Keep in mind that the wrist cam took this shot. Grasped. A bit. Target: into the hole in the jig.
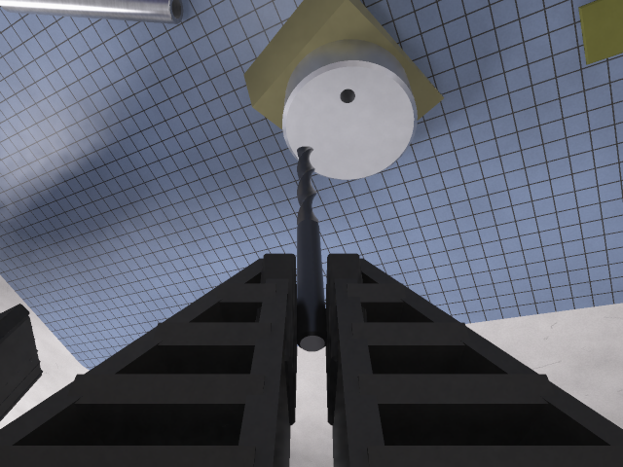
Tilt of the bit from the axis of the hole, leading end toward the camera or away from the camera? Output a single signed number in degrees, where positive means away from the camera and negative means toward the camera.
8

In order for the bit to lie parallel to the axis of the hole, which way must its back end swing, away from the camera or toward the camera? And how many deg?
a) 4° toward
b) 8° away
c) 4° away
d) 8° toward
b

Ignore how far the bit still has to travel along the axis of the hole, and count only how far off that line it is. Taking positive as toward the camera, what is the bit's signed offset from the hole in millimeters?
+1 mm

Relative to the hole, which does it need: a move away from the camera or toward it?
away

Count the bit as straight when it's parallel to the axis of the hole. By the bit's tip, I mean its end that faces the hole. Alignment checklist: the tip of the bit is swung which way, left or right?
left

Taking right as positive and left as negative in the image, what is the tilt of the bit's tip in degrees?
-3°

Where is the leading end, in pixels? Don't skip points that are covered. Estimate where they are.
(305, 149)

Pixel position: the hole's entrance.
(347, 96)

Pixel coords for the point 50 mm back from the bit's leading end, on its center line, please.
(309, 256)

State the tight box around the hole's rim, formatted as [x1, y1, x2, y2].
[340, 89, 355, 103]

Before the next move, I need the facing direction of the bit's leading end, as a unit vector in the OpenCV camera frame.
[-0.03, -0.59, 0.81]

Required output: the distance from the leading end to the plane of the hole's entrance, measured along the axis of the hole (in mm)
34 mm

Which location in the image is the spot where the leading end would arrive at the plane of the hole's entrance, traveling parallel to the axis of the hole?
(308, 94)

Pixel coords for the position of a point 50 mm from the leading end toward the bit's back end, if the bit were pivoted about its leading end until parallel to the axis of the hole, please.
(298, 282)
